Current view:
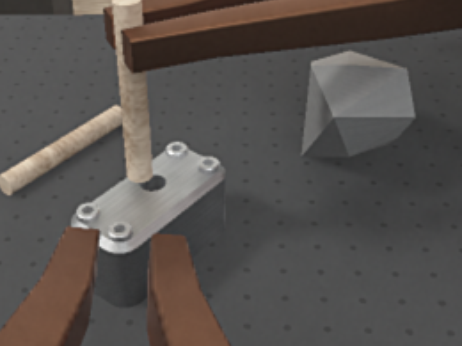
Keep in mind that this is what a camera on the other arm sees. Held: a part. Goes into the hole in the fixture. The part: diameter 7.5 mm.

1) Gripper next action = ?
Move the part 3.6 mm right. Then push it straight in.
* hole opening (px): (152, 182)
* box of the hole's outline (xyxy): [139, 174, 166, 191]
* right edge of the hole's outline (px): (166, 181)
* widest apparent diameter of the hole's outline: 27 px
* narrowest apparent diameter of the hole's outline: 17 px
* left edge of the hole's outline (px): (138, 183)
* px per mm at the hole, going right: 3.4
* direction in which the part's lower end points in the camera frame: [0.04, 0.85, 0.53]

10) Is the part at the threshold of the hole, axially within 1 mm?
no
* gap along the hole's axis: 3.0 mm
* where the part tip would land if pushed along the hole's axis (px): (140, 182)
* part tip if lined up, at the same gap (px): (152, 174)
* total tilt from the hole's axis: 0°
